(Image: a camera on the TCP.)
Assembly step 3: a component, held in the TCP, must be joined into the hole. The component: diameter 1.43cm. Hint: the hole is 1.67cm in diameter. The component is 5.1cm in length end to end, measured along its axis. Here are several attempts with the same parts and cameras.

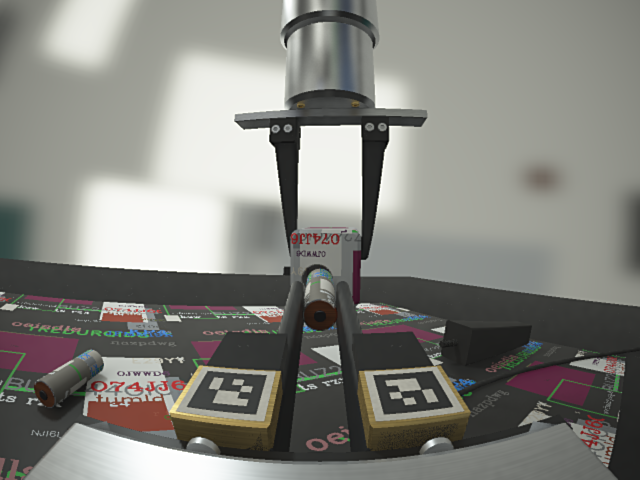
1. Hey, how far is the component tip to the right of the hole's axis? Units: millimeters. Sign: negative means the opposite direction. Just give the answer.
2
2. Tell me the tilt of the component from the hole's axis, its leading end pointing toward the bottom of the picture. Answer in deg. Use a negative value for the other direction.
-5
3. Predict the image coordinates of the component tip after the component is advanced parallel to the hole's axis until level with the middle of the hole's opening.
(320, 280)
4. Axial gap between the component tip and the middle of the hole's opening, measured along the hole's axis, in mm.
Hard to tell when looking along the axis: roughly 0 to 7 mm. A side view would settle it.

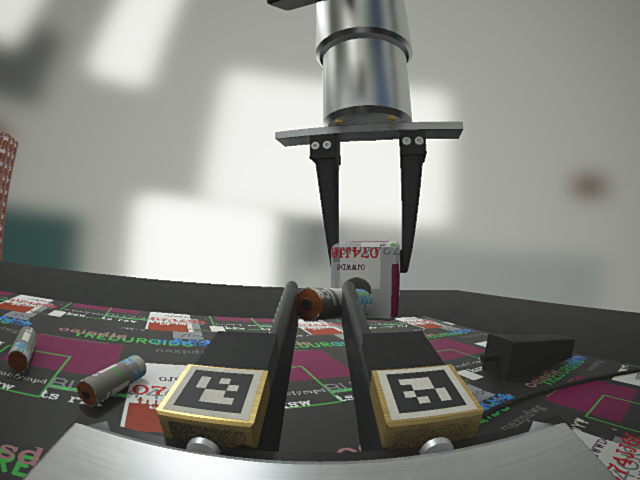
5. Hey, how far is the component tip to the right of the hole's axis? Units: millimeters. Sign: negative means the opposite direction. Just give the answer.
3
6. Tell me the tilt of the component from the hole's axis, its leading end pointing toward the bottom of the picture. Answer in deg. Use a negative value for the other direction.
10
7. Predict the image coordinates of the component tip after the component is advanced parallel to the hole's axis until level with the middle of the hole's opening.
(362, 299)
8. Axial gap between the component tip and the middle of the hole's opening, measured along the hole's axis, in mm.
Hard to tell when looking along the axis: roughly 0 to 14 mm. A side view would settle it.

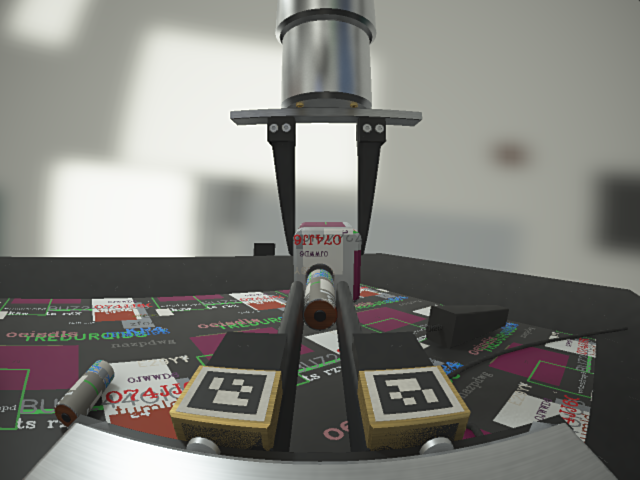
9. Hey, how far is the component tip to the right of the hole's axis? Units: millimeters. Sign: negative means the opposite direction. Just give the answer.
0
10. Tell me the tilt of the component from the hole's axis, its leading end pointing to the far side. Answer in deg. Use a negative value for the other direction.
0
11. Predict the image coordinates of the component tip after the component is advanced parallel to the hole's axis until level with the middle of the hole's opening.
(320, 276)
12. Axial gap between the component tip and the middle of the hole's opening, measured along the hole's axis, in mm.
10 mm

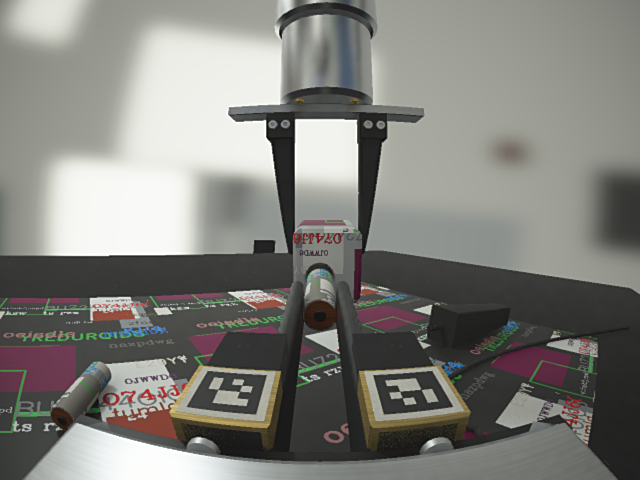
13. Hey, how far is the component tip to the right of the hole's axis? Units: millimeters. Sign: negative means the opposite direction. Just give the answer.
0
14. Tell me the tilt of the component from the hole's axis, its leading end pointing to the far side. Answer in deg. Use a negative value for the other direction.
0
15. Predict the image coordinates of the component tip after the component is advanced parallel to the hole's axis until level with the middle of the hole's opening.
(320, 277)
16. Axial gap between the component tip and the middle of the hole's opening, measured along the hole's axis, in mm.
7 mm

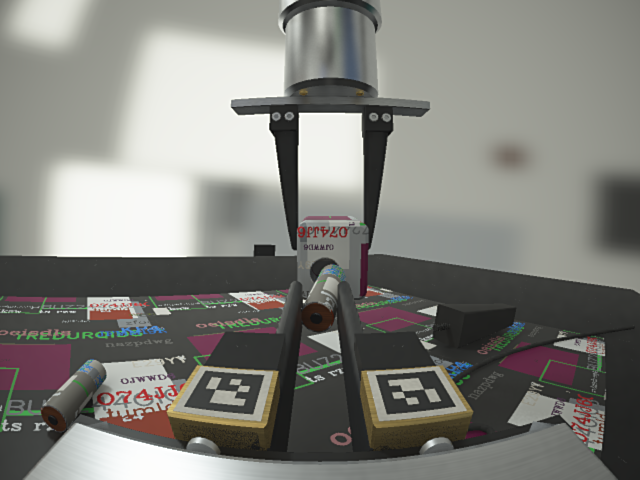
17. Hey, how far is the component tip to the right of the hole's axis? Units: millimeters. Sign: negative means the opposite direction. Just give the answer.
4
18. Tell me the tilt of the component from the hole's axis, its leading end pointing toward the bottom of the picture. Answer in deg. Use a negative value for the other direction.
-5
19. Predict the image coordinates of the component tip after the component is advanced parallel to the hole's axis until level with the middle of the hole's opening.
(332, 276)
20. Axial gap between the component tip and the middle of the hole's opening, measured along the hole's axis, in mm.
Hard to tell when looking along the axis: roughly 0 to 7 mm. A side view would settle it.

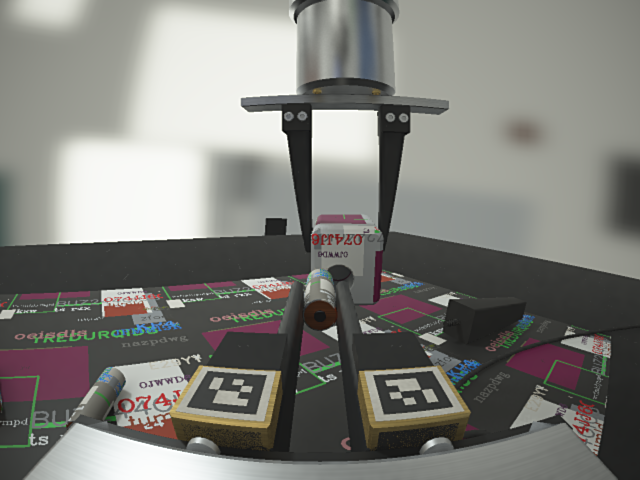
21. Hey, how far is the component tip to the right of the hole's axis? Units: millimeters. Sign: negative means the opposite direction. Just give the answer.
-10
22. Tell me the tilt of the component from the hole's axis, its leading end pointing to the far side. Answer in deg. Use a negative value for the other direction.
4
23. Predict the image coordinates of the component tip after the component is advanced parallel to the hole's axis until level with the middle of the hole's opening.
(320, 280)
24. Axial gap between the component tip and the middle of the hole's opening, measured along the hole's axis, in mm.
1 mm

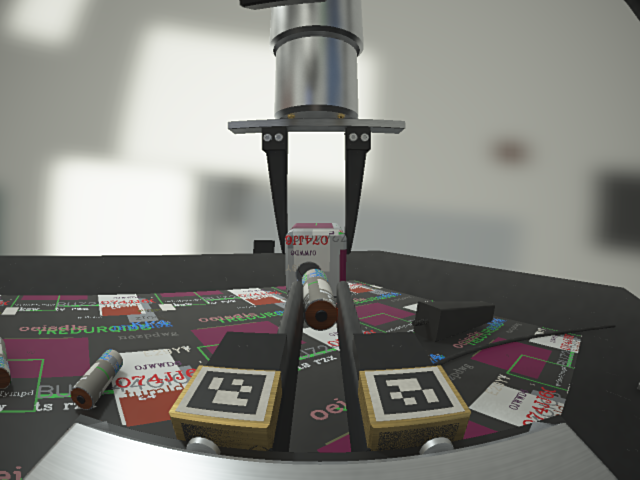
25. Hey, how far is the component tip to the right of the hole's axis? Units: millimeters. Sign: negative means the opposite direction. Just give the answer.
4
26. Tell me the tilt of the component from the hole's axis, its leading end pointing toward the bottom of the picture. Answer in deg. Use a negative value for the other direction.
0
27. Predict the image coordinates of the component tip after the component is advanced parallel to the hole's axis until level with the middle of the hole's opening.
(315, 268)
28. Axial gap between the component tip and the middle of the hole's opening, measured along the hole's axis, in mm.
30 mm

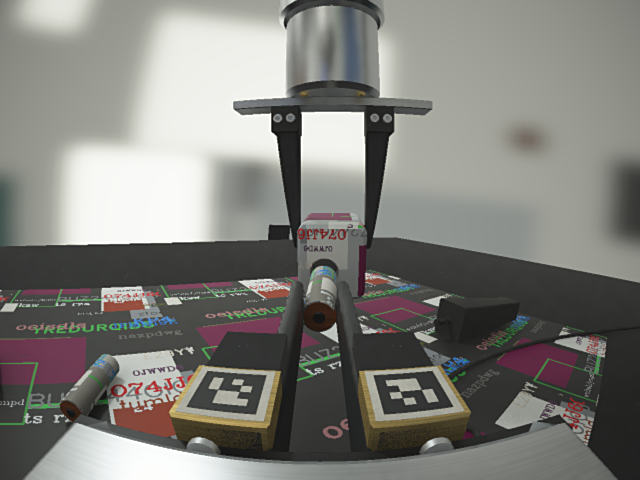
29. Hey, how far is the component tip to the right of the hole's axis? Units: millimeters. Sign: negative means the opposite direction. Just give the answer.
0
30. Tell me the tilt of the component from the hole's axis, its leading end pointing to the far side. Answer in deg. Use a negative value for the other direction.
0
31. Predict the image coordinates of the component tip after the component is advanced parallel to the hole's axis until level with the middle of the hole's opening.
(324, 273)
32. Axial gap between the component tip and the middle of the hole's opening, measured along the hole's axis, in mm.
8 mm
